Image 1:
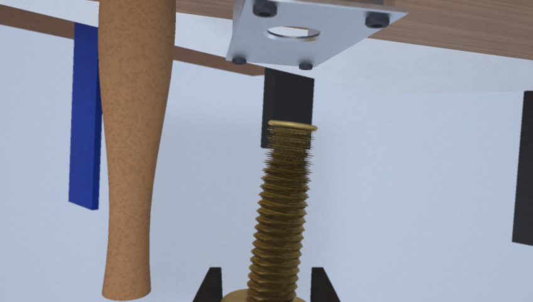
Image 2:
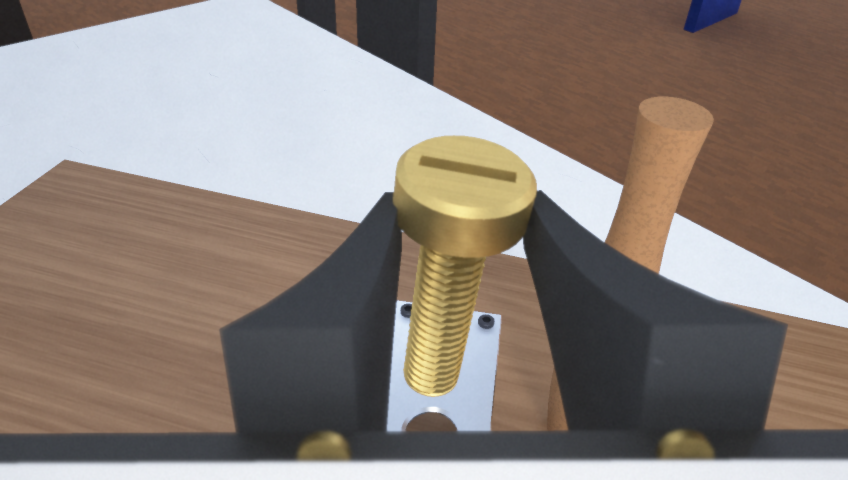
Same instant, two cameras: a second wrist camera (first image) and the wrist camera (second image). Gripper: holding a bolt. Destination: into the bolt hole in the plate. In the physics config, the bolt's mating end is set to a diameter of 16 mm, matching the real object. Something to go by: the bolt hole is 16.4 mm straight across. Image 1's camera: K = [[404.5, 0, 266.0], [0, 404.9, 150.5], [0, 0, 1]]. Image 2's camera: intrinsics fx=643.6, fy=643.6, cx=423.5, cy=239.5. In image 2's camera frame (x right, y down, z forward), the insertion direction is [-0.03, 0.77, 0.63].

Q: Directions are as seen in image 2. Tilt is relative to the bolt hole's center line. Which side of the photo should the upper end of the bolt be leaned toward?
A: The left.
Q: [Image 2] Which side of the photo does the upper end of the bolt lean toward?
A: The right.
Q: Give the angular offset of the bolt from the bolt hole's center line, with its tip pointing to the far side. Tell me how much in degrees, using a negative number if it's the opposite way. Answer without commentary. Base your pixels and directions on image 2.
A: 0
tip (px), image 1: (293, 123)
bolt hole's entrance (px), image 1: (293, 34)
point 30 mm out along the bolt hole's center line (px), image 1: (288, 133)
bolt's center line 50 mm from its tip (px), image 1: (272, 282)
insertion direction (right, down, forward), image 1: [0.06, -1.00, -0.04]
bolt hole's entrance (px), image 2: (431, 432)
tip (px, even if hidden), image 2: (430, 375)
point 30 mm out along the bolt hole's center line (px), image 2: (436, 369)
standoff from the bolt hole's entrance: 27 mm
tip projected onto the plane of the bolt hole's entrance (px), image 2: (427, 431)
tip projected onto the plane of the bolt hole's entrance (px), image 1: (298, 35)
